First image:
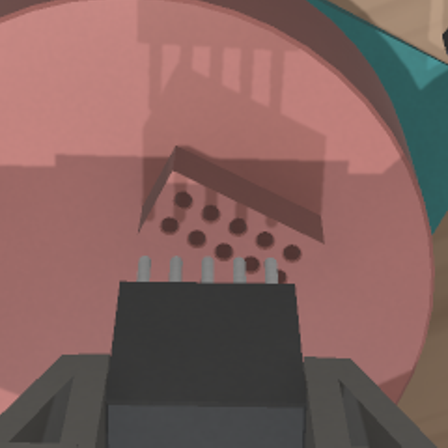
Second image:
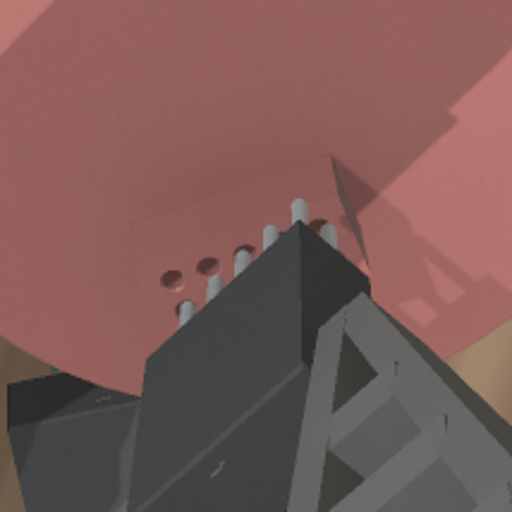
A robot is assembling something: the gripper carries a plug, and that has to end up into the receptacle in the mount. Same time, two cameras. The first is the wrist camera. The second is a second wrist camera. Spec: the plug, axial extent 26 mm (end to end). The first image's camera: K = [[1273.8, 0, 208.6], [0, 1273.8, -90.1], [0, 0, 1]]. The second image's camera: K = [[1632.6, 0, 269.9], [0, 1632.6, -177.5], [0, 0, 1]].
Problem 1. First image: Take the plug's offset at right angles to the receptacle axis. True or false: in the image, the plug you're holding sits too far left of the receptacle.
True

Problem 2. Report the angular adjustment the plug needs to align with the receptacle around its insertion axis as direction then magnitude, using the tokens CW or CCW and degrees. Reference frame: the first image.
CW 26

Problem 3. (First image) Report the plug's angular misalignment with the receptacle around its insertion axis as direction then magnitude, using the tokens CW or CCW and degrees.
CCW 26

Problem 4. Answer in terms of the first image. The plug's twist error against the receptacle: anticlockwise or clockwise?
The twist error is anticlockwise.

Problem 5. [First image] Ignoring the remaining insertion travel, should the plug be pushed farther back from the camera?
No.

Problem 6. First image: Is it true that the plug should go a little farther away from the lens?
No

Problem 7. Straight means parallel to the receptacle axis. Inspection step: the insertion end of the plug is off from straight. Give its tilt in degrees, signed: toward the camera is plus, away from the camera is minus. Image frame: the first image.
5°

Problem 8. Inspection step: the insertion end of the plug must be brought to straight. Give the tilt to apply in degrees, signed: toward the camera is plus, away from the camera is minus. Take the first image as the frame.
-5°

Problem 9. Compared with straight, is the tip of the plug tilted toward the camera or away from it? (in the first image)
The tip is tilted 5° toward the camera.
